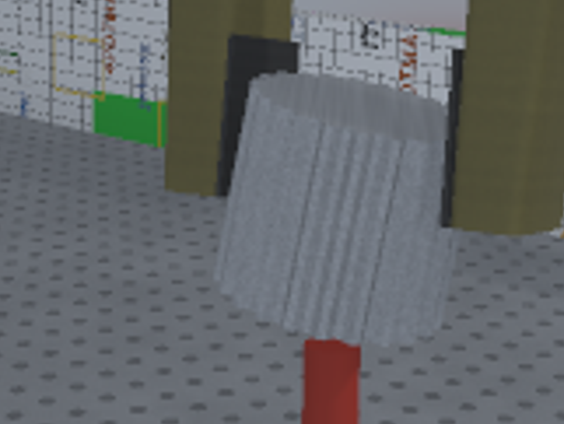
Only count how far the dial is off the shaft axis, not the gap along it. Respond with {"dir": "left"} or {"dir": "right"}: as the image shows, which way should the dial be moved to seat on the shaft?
{"dir": "right"}
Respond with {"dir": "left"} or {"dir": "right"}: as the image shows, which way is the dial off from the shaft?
{"dir": "left"}
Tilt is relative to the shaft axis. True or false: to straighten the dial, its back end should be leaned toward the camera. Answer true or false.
false
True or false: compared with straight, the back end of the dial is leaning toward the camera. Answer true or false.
true
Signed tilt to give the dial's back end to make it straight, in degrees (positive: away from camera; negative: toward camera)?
+6.6°
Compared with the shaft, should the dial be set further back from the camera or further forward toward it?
Further back
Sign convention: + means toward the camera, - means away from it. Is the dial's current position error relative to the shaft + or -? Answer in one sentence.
The error is +.
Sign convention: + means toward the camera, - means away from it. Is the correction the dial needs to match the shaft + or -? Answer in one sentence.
The correction is -.
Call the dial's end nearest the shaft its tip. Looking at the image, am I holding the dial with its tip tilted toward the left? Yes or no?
Yes
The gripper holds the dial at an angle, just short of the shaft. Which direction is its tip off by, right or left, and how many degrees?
Left, 9.8 degrees
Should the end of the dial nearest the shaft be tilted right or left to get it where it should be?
right
